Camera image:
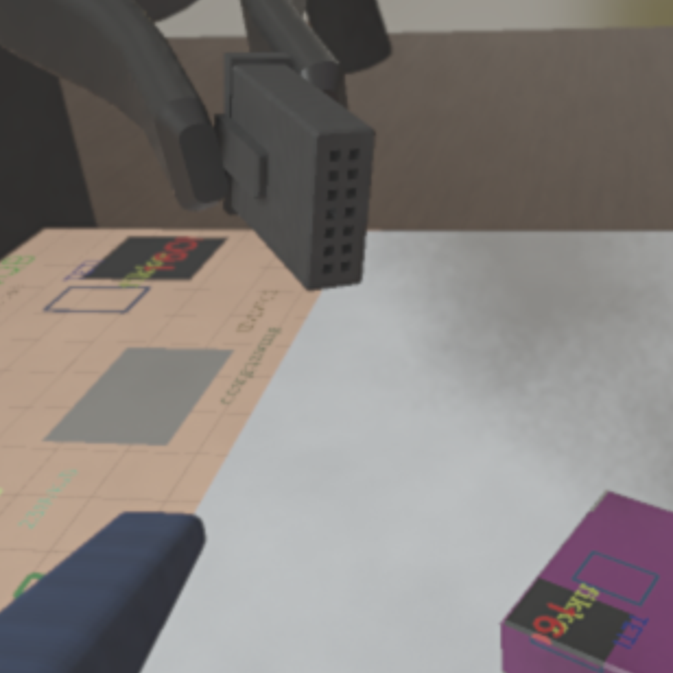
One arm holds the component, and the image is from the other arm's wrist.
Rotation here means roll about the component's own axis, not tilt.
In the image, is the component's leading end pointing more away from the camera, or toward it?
toward
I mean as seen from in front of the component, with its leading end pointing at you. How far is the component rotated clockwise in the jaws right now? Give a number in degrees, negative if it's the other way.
15
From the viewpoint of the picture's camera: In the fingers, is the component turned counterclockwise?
no
